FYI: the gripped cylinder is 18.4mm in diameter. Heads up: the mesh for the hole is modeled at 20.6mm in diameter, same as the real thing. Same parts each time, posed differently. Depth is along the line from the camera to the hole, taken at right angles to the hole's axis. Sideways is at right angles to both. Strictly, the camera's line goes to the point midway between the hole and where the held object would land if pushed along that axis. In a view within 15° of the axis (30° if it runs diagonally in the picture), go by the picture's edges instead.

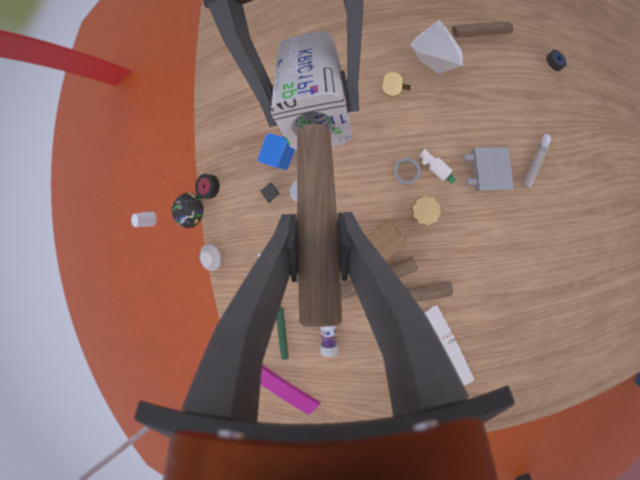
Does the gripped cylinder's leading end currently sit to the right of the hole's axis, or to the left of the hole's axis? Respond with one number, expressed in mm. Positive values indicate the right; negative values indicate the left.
0
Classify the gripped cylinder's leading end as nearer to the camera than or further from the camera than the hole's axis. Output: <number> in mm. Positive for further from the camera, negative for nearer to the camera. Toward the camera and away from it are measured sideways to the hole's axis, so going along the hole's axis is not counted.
0
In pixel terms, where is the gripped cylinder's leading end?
(313, 132)
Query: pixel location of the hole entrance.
(313, 126)

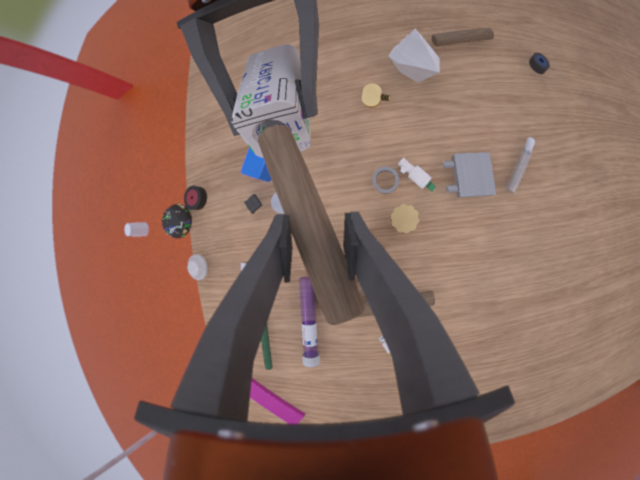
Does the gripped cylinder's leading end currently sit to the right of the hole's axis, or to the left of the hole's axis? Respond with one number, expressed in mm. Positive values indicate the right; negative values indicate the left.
1
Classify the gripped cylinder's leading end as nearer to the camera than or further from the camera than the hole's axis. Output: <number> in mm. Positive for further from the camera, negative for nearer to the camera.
-12
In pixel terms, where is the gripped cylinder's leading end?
(273, 134)
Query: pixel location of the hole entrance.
(272, 134)

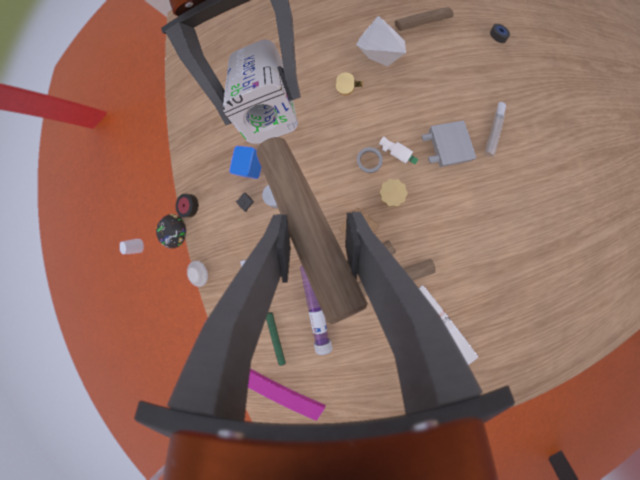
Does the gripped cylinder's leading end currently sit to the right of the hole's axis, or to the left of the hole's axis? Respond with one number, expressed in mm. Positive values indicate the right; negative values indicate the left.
4
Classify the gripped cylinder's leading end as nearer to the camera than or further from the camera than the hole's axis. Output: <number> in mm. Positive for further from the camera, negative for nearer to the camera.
-2
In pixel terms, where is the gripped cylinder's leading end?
(271, 147)
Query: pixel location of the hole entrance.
(261, 118)

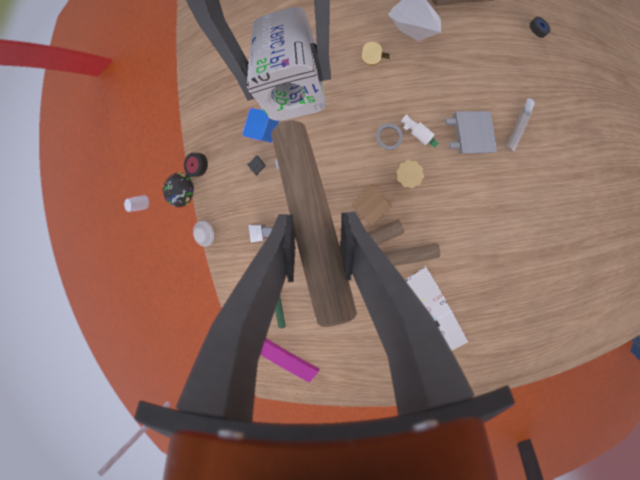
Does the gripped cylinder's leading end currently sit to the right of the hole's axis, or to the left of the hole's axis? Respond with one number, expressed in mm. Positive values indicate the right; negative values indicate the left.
-1
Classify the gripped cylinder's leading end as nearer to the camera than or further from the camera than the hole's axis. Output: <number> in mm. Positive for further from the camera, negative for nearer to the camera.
-4
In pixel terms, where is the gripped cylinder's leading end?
(288, 129)
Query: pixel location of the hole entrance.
(288, 97)

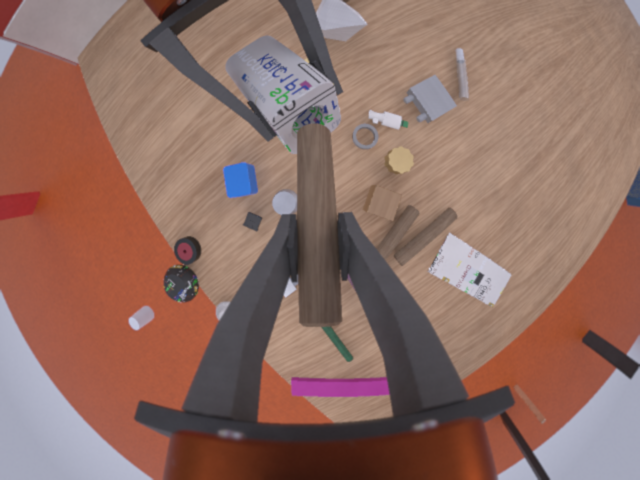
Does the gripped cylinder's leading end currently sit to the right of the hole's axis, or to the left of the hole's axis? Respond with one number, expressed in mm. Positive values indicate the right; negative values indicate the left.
-2
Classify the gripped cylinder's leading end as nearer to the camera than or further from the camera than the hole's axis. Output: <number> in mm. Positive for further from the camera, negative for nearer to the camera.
1
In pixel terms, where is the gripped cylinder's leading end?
(313, 132)
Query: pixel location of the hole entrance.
(310, 122)

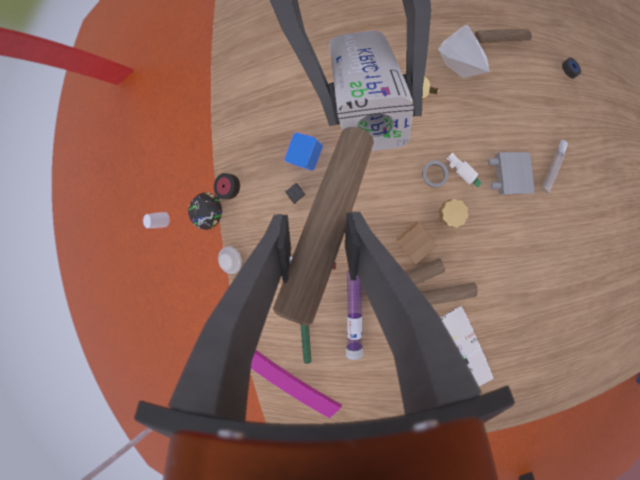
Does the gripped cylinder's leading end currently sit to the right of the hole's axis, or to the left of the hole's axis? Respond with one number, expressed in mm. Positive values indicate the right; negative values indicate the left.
-11
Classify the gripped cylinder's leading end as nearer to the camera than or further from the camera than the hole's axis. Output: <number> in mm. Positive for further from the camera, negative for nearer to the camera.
1
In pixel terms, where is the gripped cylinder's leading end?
(357, 136)
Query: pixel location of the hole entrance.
(376, 128)

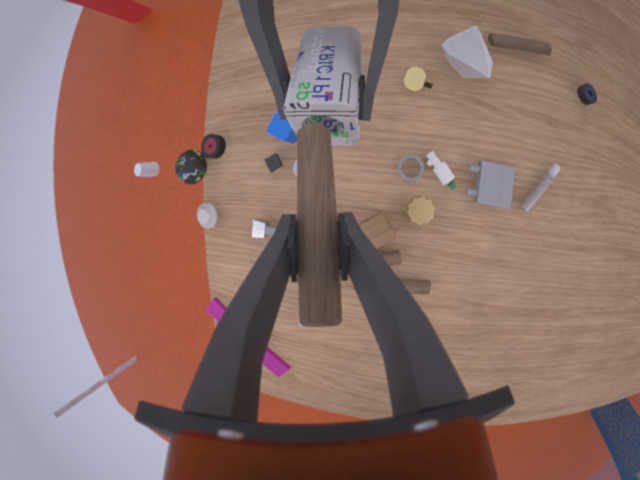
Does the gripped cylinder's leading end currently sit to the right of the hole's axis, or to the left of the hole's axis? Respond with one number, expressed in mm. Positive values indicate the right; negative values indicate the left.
-5
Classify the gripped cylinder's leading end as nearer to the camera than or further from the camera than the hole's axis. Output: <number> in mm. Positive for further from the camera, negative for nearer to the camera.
-2
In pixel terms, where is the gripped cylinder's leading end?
(313, 132)
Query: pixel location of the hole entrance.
(322, 127)

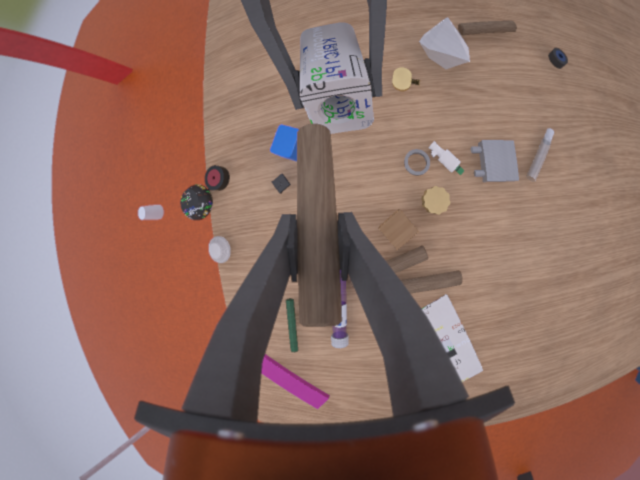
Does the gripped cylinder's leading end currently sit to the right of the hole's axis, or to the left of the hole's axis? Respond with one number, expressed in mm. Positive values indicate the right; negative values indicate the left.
-15
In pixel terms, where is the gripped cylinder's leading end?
(313, 132)
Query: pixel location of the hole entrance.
(338, 110)
